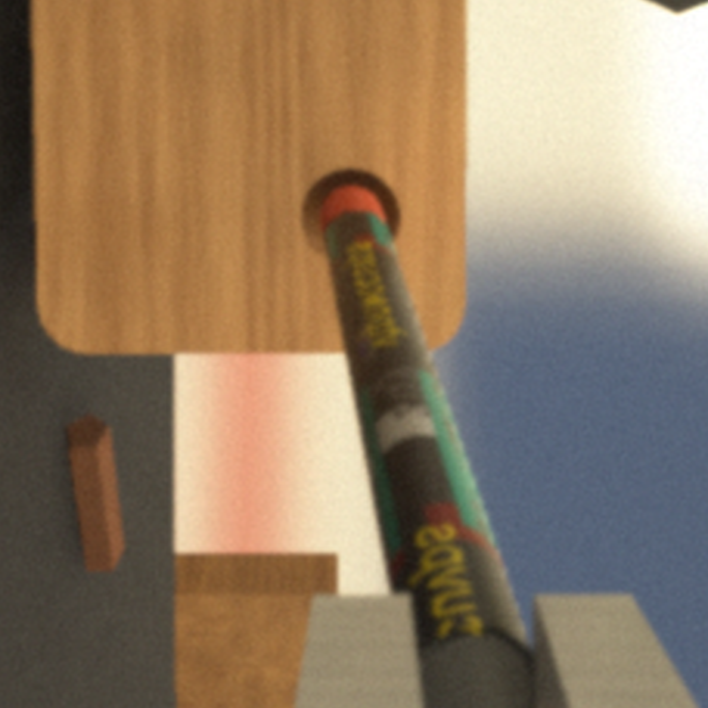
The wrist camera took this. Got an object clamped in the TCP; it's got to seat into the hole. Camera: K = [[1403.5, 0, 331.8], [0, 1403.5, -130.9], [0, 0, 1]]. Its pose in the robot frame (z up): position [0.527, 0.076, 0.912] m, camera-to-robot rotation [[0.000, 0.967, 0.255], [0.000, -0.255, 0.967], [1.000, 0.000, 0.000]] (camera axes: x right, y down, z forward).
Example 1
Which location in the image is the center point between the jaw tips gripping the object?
[470, 666]

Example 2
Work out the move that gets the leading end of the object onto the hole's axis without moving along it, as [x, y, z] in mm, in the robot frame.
[3.4, -0.6, 0.1]

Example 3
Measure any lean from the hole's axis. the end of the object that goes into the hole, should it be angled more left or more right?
right

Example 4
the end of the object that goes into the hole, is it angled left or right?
left

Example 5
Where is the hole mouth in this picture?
[350, 217]

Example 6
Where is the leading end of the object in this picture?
[350, 215]

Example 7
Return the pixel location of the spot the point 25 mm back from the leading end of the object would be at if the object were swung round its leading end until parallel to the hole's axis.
[352, 274]

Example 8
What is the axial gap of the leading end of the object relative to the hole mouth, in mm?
9 mm

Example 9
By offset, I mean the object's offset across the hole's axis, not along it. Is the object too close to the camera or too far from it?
Too close

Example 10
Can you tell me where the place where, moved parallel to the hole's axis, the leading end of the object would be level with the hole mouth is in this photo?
[349, 196]

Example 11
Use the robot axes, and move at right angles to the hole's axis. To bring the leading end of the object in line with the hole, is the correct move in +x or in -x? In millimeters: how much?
+x, 3 mm

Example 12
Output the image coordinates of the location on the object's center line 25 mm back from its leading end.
[364, 268]

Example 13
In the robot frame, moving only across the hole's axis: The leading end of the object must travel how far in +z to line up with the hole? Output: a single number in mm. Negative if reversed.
0

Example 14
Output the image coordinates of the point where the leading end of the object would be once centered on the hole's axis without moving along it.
[351, 236]

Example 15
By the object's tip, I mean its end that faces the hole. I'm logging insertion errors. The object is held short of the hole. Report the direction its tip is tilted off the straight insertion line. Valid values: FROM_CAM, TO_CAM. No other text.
FROM_CAM

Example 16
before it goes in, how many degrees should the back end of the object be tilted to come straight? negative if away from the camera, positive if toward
-1.7°

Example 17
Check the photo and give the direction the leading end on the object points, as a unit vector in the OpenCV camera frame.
[-0.07, -0.05, 1.00]

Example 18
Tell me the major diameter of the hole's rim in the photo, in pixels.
100 px

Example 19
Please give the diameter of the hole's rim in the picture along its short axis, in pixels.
97 px

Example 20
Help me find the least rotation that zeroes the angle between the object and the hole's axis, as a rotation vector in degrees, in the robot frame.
[4, -1, 2]
